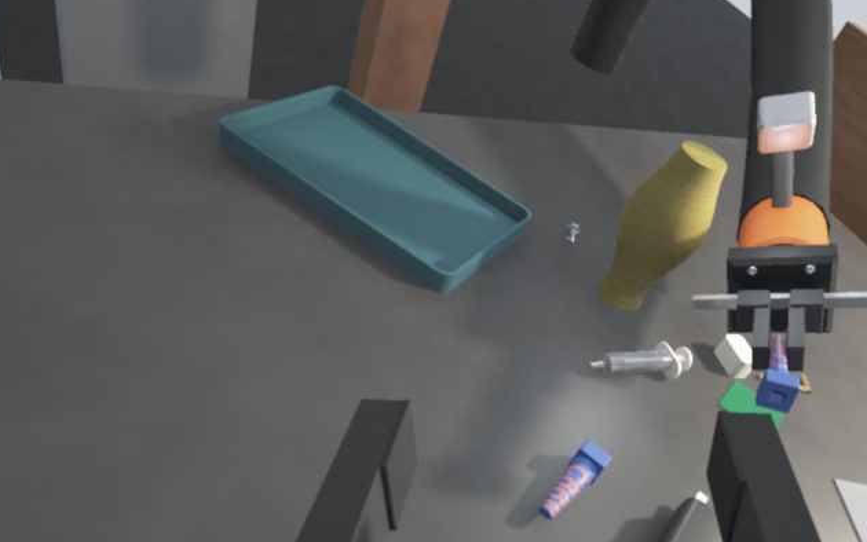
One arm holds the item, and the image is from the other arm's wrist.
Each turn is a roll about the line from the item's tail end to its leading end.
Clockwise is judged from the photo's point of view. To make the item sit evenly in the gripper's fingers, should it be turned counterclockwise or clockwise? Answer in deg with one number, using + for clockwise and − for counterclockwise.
-17

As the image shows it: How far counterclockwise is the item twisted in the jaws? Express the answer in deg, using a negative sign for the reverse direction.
-17

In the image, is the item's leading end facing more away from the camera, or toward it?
toward

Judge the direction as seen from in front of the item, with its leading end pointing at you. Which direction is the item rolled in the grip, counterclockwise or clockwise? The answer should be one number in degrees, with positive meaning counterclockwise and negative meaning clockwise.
-17

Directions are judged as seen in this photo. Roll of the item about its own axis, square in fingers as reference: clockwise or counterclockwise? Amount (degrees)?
17° clockwise
